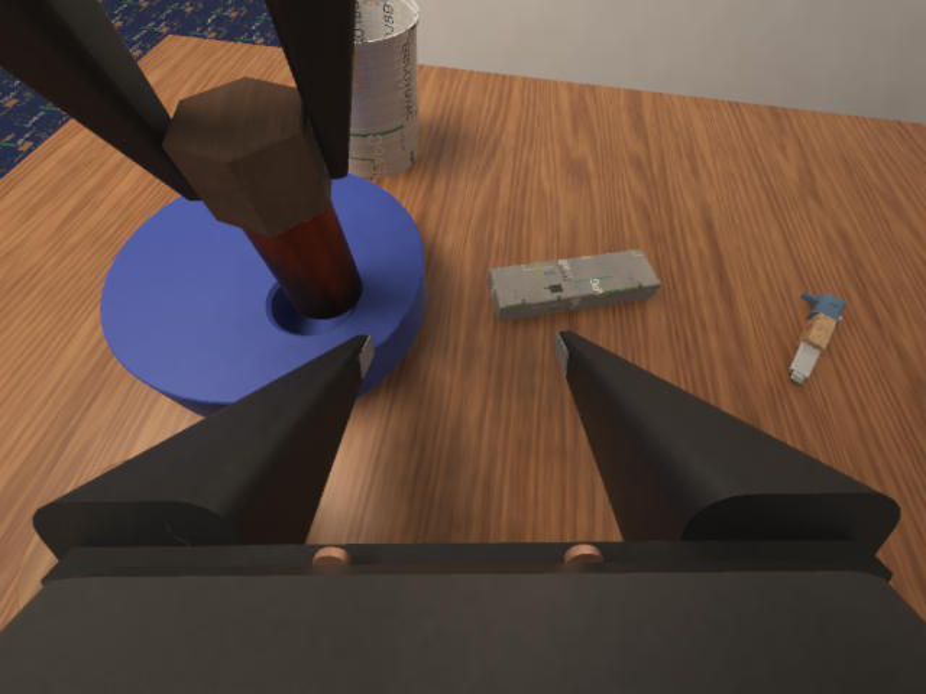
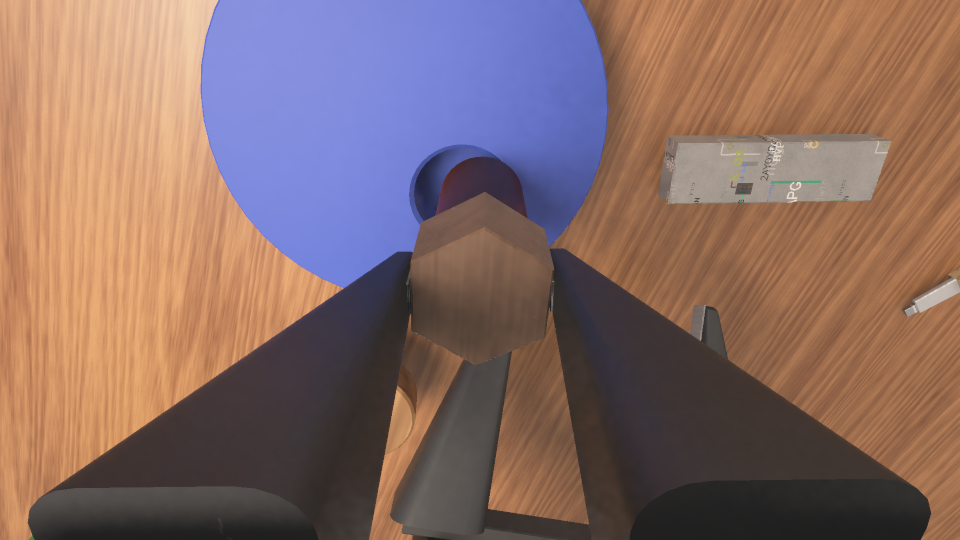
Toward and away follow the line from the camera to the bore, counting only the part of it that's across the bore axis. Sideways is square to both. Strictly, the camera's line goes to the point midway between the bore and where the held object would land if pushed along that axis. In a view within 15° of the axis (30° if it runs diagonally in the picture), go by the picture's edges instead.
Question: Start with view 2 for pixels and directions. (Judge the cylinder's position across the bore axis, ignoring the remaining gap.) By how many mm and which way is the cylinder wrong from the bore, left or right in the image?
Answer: 6.6 mm right
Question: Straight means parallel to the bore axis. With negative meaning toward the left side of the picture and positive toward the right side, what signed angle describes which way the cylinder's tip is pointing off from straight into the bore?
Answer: +3.0°
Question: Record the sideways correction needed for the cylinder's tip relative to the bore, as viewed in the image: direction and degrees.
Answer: Left, 3.0°
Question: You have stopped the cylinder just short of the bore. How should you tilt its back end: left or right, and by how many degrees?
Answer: Right, 3.0°
